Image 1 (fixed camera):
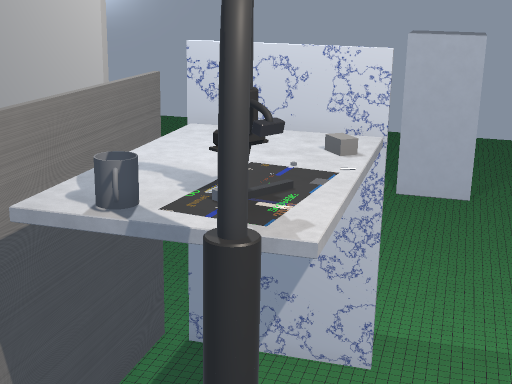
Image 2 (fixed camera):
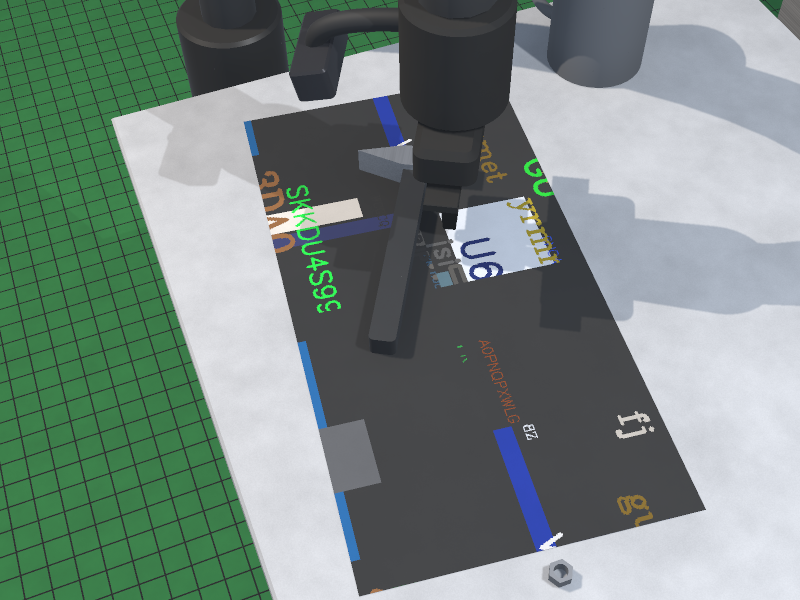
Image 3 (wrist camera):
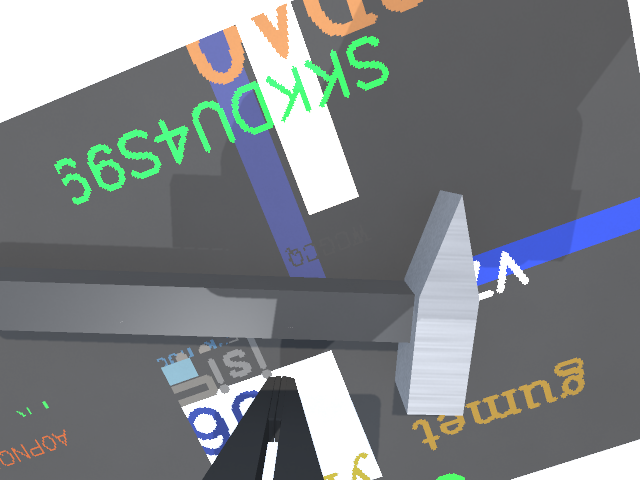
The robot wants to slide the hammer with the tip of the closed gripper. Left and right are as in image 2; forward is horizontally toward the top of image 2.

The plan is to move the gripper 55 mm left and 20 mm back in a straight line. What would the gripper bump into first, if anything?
The hammer
